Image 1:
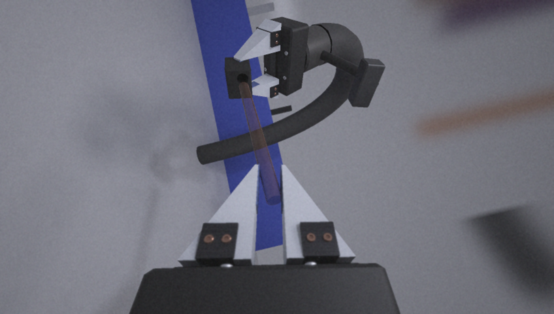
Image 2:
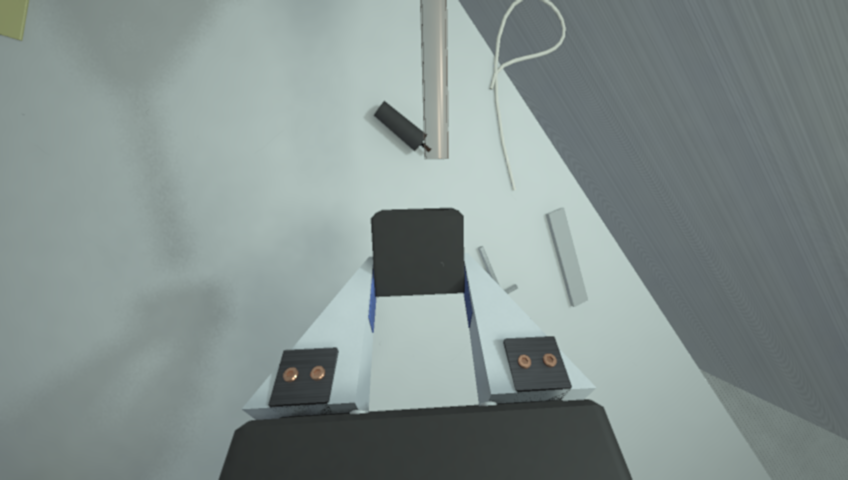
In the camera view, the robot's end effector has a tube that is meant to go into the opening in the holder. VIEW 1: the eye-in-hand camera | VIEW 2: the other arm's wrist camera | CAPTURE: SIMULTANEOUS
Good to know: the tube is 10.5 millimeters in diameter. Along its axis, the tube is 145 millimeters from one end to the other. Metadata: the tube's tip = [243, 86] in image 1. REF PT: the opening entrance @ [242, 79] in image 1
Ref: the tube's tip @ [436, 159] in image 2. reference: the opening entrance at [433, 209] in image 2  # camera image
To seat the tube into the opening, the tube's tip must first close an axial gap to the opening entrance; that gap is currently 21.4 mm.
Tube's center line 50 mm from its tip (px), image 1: [250, 112]
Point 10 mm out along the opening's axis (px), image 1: [243, 83]
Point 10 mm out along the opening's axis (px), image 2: [433, 186]
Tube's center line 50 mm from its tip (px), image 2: [434, 27]
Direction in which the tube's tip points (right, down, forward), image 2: [0.02, 0.98, 0.20]
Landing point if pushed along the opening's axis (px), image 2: [438, 209]
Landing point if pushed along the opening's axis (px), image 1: [242, 77]
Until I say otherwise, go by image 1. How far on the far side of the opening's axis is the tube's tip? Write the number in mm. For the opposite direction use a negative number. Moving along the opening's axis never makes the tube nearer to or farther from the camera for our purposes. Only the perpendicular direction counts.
-1.7
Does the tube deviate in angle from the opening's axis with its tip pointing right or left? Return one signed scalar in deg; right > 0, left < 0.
-4
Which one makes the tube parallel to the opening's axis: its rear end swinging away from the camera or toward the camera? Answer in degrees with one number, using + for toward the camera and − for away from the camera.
0
